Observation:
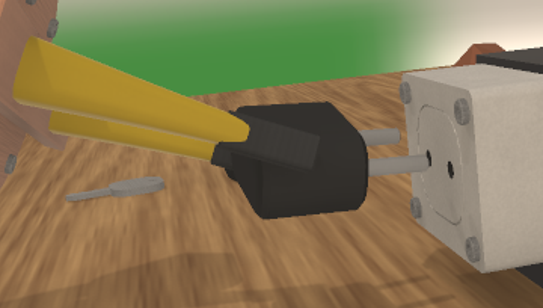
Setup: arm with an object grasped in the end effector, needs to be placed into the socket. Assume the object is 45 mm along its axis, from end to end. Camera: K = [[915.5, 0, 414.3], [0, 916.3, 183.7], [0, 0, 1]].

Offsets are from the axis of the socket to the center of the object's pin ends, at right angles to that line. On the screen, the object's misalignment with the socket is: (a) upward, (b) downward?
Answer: (a) upward

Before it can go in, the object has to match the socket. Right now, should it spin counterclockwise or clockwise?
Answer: counterclockwise

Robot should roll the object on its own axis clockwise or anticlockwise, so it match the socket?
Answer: anticlockwise

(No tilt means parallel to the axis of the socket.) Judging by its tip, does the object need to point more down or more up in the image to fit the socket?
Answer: up

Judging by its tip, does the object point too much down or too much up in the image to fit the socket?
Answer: down

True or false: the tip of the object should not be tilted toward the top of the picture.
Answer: False

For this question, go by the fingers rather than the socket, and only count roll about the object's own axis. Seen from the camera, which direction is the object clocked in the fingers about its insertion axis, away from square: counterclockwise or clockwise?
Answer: clockwise

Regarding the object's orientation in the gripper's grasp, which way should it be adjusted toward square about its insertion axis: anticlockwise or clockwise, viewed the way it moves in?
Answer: Anticlockwise

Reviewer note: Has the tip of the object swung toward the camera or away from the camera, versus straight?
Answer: The tip has swung 8° away from the camera.

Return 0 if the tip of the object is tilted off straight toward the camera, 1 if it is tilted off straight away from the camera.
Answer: 1

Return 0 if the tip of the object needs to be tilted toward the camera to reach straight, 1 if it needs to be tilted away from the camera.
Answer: 0
